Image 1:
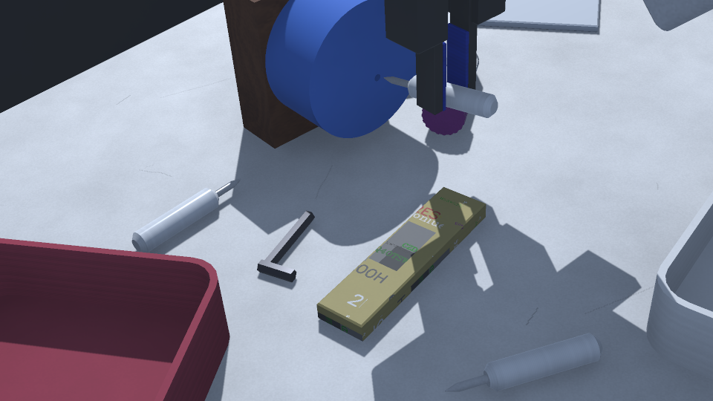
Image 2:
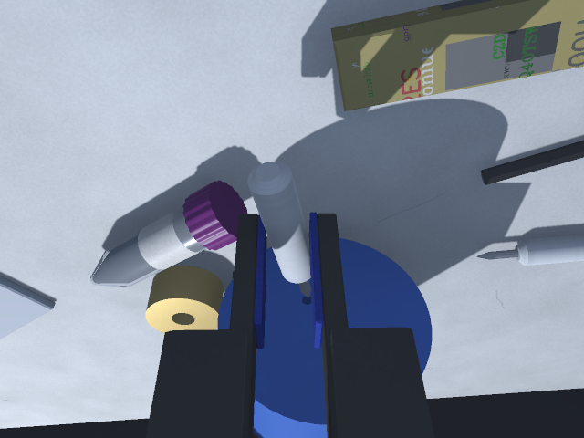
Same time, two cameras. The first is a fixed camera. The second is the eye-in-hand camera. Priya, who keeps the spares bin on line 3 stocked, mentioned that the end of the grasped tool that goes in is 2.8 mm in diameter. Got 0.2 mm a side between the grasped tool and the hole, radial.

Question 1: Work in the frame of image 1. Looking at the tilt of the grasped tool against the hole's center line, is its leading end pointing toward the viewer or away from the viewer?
Toward
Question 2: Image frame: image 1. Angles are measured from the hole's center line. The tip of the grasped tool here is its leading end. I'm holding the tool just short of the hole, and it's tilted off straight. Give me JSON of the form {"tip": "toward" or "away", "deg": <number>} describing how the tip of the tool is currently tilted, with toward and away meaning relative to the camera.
{"tip": "toward", "deg": 4.2}
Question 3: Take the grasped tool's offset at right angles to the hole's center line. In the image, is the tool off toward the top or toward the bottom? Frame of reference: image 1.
Top
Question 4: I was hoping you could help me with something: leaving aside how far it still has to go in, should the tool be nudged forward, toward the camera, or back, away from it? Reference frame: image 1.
back
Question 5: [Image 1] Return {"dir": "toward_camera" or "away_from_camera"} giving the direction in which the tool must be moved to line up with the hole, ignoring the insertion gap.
{"dir": "away_from_camera"}
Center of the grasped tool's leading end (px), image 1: (384, 77)
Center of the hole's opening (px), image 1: (377, 77)
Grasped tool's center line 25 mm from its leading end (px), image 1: (433, 91)
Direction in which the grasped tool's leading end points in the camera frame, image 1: [-0.76, -0.29, 0.58]
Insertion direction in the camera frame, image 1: [-0.64, -0.44, 0.62]
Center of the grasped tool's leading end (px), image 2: (308, 297)
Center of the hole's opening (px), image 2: (307, 300)
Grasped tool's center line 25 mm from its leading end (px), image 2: (292, 248)
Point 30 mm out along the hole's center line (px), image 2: (309, 233)
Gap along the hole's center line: 4 mm
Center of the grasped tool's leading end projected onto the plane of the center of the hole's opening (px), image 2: (308, 305)
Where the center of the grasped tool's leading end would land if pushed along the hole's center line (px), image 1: (377, 73)
